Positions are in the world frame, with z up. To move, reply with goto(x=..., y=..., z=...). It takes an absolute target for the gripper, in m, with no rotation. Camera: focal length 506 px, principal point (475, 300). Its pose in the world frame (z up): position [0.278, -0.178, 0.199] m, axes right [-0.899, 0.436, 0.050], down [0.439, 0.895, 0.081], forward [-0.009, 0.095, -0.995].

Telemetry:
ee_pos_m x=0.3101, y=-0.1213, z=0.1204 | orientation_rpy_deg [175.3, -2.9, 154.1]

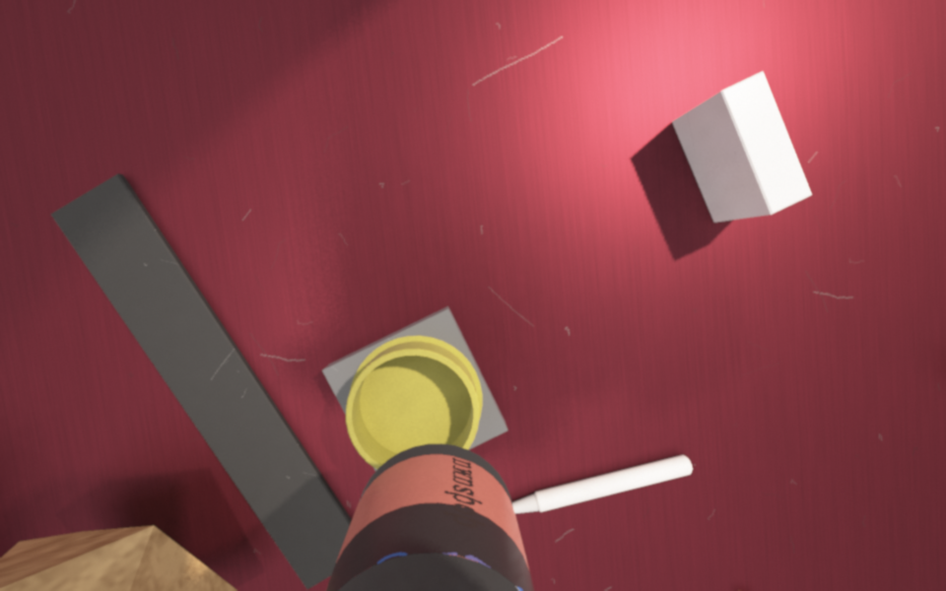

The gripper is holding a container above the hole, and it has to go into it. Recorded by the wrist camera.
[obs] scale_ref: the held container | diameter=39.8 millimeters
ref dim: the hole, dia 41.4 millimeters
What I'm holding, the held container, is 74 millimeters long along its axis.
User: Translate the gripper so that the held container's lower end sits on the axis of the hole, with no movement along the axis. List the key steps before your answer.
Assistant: Now at x=0.3101, y=-0.1213, z=0.1204
Move by x=0.0024, y=-0.0157, z=0.0000
x: 0.3101 + 0.0024 = 0.3125
y: -0.1213 - 0.0157 = -0.1370
z: 0.1204 + 0.0000 = 0.1204
Answer: goto(x=0.3125, y=-0.1370, z=0.1204)

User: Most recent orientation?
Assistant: [175.3, -2.9, 154.1]

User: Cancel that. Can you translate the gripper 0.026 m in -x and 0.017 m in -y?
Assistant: goto(x=0.2841, y=-0.1383, z=0.1204)
